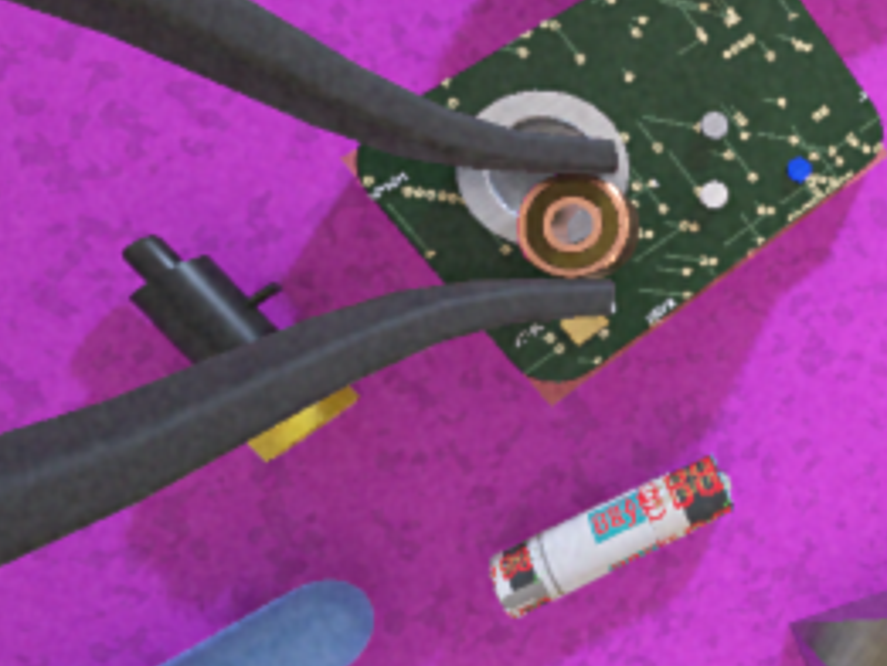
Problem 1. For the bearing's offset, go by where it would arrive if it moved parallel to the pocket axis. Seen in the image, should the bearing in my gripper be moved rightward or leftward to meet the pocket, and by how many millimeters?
Leftward, 8 mm
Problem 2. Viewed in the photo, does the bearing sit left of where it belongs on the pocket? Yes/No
No
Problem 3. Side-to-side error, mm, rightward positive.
8 mm
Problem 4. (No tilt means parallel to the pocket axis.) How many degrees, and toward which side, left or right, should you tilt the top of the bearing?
14 degrees, right
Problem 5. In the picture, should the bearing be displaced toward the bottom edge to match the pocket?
No
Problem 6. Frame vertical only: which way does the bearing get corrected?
Toward the top
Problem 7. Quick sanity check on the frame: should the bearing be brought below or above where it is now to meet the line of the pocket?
Above
